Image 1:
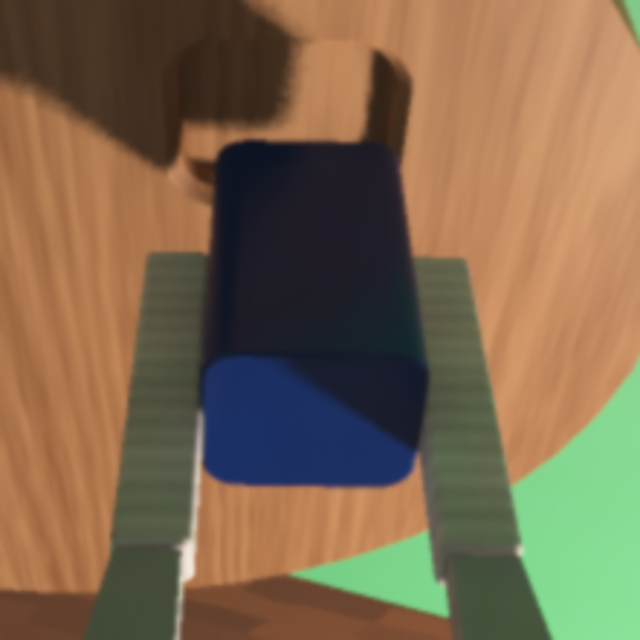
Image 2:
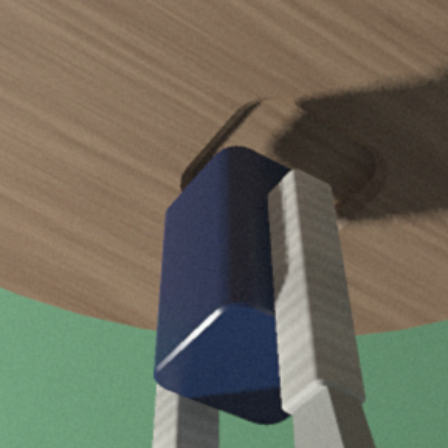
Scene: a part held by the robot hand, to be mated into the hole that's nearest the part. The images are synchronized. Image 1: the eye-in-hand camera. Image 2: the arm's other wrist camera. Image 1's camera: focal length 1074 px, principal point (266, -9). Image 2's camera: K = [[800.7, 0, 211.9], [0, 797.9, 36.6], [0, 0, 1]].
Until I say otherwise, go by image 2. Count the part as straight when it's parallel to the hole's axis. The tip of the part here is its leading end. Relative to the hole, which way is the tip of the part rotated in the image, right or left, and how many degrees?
Left, 3 degrees
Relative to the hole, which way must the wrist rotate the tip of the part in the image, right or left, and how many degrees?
Right, 3 degrees
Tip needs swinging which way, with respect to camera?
Away from the camera.
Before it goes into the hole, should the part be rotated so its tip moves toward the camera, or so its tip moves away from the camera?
It should be rotated so its tip moves away from the camera.
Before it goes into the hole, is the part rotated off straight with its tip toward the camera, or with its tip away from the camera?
It's rotated with its tip toward the camera.
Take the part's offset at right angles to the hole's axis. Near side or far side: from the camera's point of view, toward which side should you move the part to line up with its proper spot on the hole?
Far side
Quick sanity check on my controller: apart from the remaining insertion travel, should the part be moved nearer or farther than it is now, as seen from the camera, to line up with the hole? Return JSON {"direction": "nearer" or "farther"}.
{"direction": "farther"}
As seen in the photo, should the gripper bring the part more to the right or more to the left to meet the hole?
It should bring it more to the right.
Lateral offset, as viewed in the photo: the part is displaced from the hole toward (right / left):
Left
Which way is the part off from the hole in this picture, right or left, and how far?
Left, 6.1 mm
